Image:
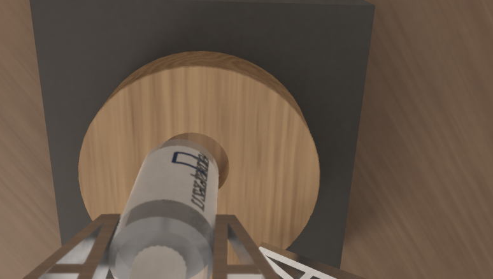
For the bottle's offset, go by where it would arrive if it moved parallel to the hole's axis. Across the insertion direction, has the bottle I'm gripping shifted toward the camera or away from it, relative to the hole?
It has shifted toward the camera.
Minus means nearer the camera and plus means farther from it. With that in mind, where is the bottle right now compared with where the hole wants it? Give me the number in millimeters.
-23.0 mm
